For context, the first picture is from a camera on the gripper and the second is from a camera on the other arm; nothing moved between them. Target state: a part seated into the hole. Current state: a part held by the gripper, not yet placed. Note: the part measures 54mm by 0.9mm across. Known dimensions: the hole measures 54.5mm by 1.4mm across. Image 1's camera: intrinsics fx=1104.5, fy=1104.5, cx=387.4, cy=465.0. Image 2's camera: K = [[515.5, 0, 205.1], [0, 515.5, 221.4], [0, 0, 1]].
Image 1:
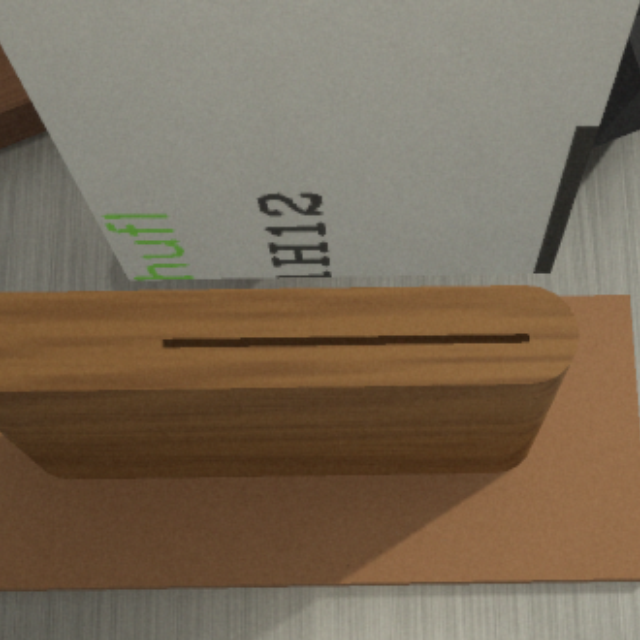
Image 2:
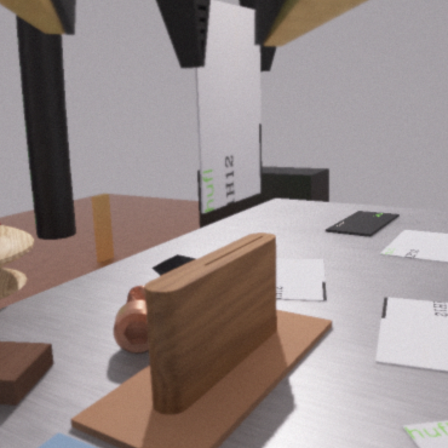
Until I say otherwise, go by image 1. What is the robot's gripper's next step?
It's lined up and straight, so slide it straight in.
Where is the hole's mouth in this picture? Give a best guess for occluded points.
(345, 340)
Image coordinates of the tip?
(340, 274)
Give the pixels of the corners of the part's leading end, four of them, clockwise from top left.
(140, 274), (539, 267), (539, 274), (140, 280)
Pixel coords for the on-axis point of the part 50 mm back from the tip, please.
(313, 22)
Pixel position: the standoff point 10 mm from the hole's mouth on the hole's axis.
(343, 314)
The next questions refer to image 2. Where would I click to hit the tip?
(234, 201)
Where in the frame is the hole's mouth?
(236, 249)
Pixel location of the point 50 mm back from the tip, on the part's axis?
(231, 90)
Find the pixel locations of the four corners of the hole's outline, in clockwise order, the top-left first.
(204, 264), (260, 236), (262, 236), (207, 265)
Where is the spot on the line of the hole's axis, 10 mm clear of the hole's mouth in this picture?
(235, 229)
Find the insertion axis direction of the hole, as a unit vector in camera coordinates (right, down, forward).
[0.04, 0.97, 0.22]
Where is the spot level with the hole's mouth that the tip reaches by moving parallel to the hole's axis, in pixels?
(236, 249)
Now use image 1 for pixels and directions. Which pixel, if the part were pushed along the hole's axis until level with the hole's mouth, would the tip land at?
(345, 340)
